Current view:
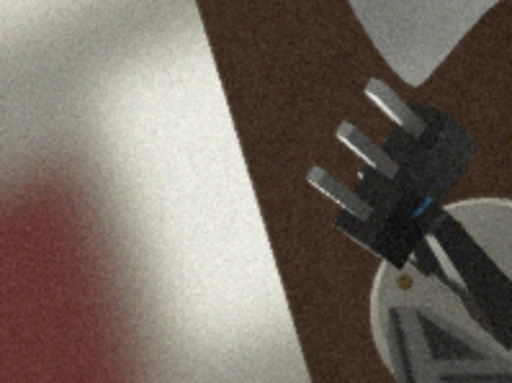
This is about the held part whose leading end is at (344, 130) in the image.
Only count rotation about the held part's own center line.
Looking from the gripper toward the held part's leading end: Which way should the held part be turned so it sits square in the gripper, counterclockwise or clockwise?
Counterclockwise
